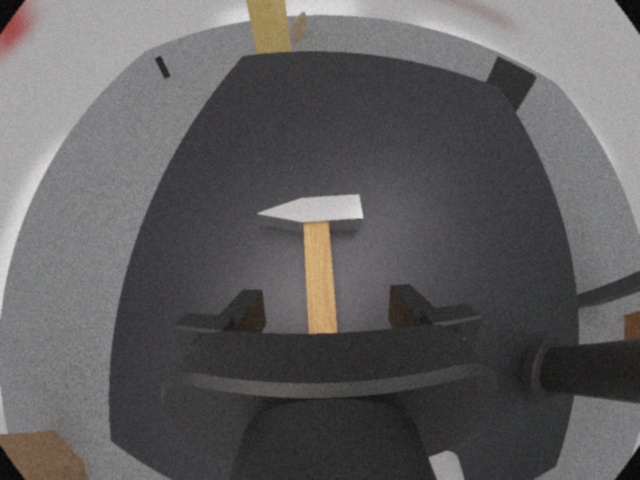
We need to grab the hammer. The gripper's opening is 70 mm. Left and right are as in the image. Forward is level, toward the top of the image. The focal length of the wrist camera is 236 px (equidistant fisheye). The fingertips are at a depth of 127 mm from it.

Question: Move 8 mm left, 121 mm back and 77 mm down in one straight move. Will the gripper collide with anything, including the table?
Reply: No
